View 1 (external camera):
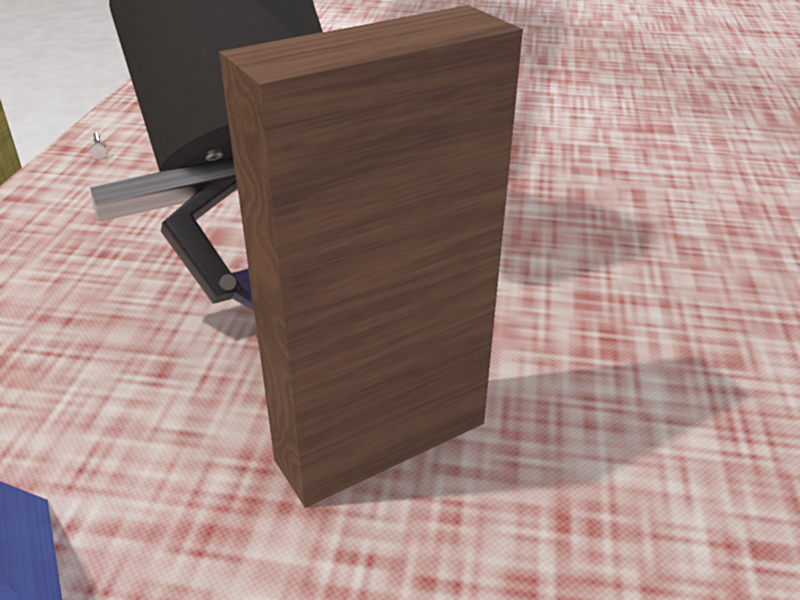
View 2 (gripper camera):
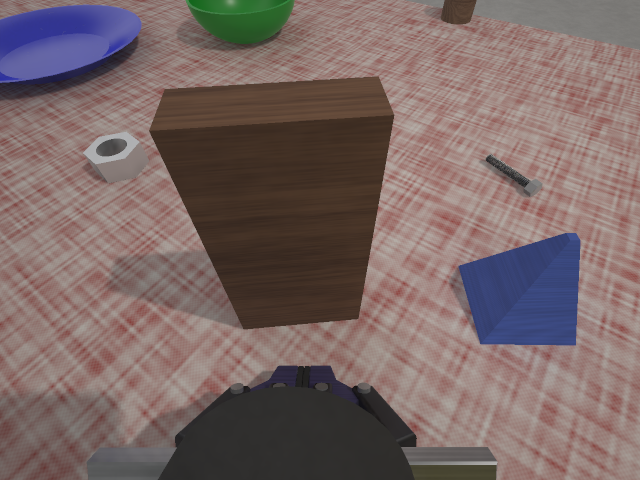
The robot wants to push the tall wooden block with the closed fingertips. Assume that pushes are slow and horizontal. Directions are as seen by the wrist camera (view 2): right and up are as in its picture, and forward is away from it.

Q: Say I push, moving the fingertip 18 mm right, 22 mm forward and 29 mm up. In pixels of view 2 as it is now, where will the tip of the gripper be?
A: [342, 299]

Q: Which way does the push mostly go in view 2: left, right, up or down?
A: up

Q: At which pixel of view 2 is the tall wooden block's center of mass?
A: [291, 239]

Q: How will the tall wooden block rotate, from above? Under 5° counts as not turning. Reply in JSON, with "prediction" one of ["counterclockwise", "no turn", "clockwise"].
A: {"prediction": "counterclockwise"}

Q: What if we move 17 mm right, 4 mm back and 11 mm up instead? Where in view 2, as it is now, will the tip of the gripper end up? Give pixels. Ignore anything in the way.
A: [345, 354]

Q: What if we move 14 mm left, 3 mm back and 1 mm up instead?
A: [270, 377]
